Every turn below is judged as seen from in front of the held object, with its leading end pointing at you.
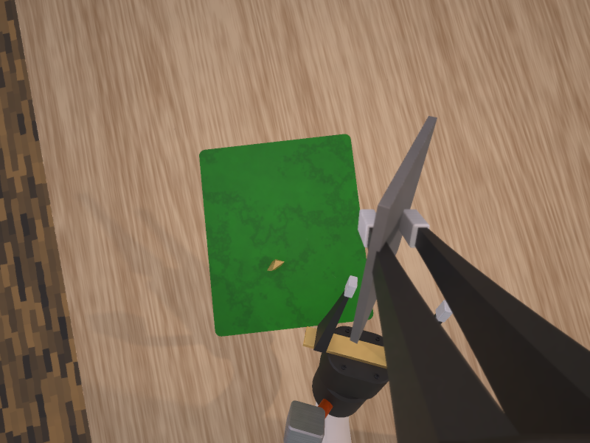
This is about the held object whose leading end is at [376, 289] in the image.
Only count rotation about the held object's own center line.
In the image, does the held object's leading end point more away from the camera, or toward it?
Away
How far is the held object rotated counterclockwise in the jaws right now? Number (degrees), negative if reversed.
29
